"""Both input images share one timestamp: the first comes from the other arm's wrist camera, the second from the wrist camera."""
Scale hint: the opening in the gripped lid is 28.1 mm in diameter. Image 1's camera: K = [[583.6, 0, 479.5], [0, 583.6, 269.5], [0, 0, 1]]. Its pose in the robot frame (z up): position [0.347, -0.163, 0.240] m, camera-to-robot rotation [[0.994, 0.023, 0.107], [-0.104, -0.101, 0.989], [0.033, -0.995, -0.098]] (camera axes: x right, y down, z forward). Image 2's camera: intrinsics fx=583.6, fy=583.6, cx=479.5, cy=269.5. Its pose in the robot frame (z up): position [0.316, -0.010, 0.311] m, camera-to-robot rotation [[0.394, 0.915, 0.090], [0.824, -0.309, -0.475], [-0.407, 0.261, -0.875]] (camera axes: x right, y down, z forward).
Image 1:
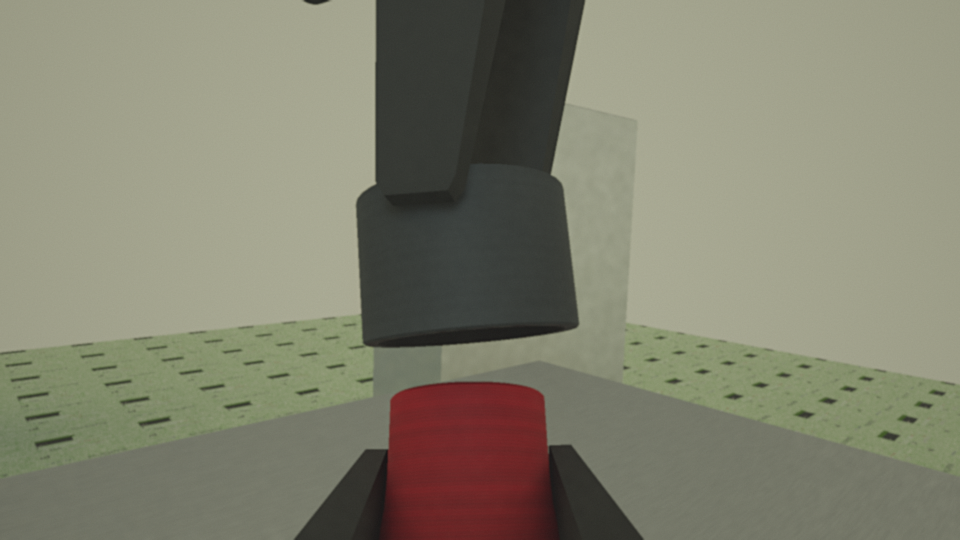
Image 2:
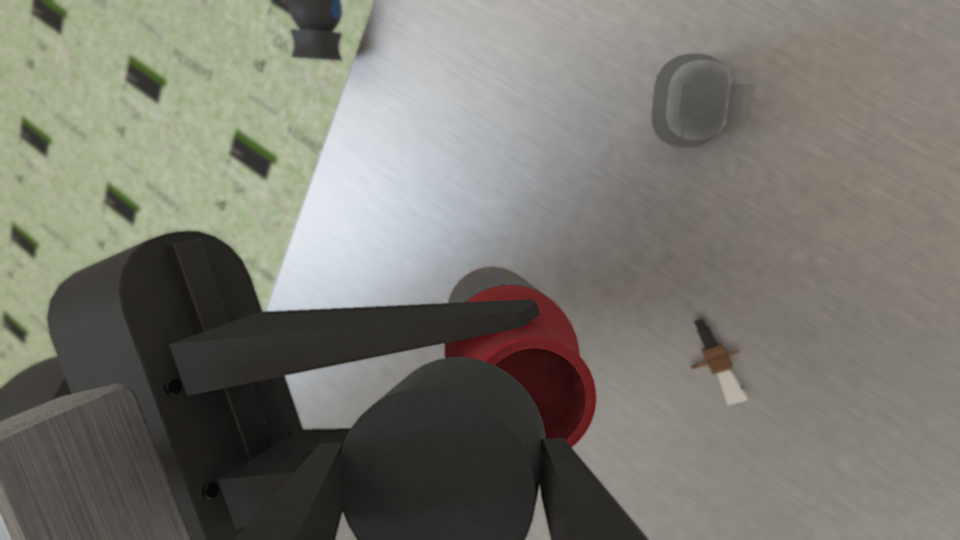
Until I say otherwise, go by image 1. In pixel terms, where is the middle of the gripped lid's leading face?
(471, 337)

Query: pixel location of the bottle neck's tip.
(467, 397)

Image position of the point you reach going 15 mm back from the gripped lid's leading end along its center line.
(463, 240)

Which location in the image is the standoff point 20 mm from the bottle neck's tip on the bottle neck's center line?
(466, 289)

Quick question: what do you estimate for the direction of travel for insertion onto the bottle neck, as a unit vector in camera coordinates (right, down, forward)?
[0.02, 0.92, -0.40]

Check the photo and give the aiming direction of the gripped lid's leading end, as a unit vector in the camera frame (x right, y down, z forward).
[0.09, 0.98, -0.18]

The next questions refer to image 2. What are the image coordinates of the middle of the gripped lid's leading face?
(462, 439)

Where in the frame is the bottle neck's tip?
(533, 400)

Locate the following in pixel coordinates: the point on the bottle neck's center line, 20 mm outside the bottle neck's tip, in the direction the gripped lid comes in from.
(550, 435)

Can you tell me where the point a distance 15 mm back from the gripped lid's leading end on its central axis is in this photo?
(442, 471)

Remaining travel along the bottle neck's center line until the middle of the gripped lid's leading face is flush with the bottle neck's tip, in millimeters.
6 mm

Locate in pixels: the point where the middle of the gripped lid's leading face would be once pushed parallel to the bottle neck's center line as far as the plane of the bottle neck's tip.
(461, 428)

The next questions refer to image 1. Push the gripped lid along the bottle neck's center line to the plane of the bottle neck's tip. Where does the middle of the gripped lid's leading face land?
(472, 376)

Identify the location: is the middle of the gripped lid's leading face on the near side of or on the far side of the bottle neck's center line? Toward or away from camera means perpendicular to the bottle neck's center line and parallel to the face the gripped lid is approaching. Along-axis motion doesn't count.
Near side

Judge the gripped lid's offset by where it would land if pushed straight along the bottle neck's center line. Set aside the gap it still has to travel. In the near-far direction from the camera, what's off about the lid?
It's too near the camera.

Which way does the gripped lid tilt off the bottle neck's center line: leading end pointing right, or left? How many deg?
4° right

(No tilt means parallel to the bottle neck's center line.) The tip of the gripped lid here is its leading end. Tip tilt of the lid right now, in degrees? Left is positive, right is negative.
-4°

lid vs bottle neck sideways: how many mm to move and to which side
1 mm, left

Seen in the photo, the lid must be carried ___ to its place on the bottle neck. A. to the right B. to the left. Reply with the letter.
B

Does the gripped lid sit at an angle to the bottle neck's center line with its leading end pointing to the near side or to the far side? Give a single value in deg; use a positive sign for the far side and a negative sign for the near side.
13

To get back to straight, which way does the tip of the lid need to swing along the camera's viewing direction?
Toward the camera
